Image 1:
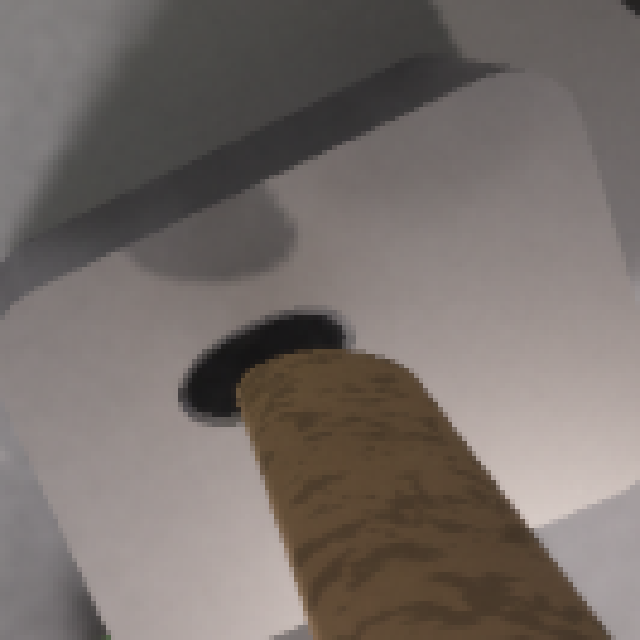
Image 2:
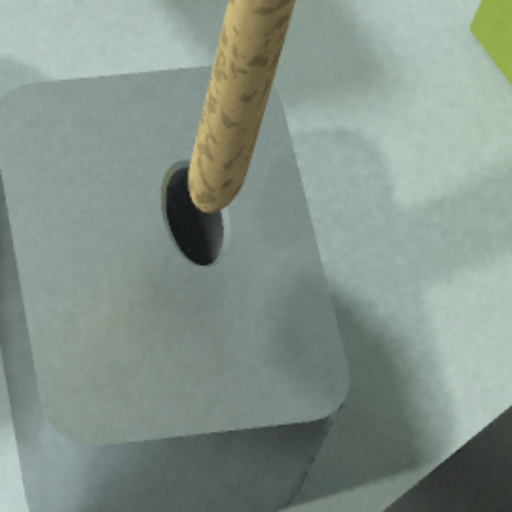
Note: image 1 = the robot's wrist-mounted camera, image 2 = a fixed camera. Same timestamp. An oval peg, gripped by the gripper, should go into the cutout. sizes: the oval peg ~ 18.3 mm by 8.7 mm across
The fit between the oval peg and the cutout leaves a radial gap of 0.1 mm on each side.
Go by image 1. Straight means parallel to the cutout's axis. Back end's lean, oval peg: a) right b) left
b
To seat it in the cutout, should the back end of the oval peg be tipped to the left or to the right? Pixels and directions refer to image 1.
right
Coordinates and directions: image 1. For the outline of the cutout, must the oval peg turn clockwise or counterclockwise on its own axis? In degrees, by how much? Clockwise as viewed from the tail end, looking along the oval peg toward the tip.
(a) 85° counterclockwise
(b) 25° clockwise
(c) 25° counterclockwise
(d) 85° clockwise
c
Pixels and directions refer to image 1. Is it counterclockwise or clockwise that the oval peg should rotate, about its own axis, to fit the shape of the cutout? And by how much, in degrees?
counterclockwise, 25°
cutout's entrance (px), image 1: (266, 367)
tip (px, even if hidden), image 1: (328, 391)
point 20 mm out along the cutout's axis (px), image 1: (297, 410)
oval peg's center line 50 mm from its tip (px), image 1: (417, 560)
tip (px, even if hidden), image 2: (218, 167)
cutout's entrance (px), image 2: (195, 213)
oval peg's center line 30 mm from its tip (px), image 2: (252, 37)
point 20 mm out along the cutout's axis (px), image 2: (214, 143)
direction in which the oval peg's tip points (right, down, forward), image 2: [-0.04, 0.46, 0.89]
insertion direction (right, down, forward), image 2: [-0.04, 0.41, 0.91]
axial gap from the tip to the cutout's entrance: 19 mm
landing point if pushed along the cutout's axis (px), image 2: (200, 231)
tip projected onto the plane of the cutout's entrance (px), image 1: (296, 352)
